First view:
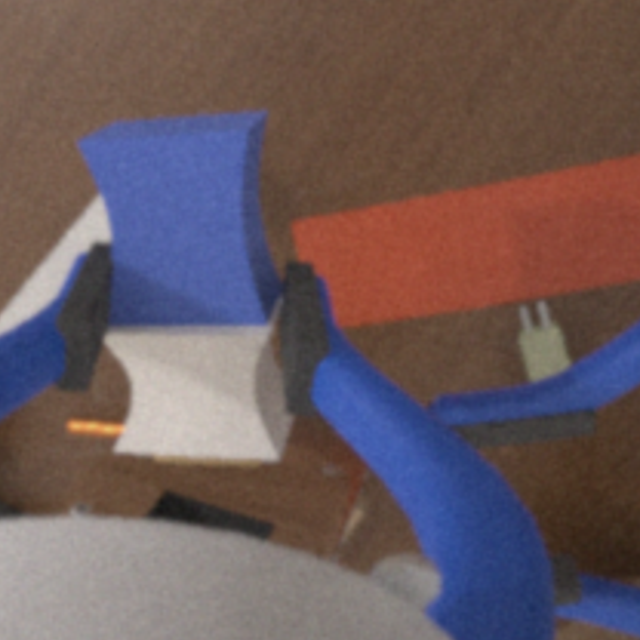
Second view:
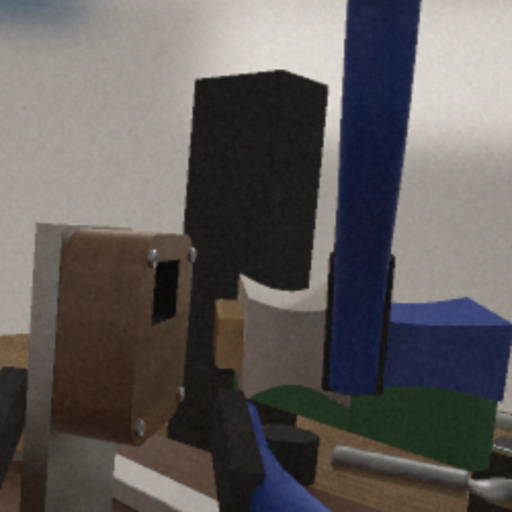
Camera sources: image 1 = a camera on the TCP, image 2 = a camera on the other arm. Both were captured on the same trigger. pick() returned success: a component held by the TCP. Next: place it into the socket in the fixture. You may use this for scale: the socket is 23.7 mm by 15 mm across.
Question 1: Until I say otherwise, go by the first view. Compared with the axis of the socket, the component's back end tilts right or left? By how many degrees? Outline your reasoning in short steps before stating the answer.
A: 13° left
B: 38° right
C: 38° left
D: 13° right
Tip at (213, 447)
50 mm back along its center line: (184, 200)
If it were straight, that would be at (249, 204)
The difference has a component of 65.5 px left
At about 5.82 px/mm, that's 65.5 / 5.82 = 11.3 mm
Its back end leans asin(11.3 / 50) = 13° that way, so its tip points right
Answer: A

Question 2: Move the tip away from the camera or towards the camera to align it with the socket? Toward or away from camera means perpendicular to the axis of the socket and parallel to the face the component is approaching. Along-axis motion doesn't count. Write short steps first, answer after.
The first view: tip at (213, 447), socket at (206, 527)
The second view: tip at (215, 332), socket at (166, 291)
Let g be the gap along the axis, d the offset away from the first view's camera, and s the offset to the right in the first view
s ≈ -1.0 mm
In the first view it looks 15.8 mm out along the axis: 0.76 g + 0.65 d = 15.8
In the second view it looks 8.9 mm across the axis (down is positive): 0.94 d + 0.35 s = 8.9
Solving: g = 12.4 mm, d = 9.8 mm
Answer: Towards

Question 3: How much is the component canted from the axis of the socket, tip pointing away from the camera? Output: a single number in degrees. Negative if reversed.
-2

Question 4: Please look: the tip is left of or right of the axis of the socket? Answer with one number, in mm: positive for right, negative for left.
-1.0

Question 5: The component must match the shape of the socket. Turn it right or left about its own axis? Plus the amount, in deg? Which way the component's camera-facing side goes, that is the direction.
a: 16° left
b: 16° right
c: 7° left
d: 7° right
c

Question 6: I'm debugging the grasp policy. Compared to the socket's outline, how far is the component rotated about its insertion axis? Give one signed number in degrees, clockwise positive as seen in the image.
-7°

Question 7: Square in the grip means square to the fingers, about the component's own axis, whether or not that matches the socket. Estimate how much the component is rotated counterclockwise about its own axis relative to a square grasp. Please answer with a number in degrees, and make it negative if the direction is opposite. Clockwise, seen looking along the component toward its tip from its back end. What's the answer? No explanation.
-12
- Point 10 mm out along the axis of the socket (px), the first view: (213, 488)
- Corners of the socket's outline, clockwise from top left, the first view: (165, 488), (276, 524), (252, 570), (133, 530)
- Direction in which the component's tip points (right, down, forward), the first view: [0.12, 0.97, 0.21]
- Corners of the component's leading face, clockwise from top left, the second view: (215, 300), (218, 318), (215, 366), (213, 343)
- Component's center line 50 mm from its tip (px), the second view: (426, 343)
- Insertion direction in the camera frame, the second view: [-0.94, -0.10, 0.32]
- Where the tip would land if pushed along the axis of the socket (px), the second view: (167, 326)
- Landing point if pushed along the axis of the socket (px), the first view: (206, 496)
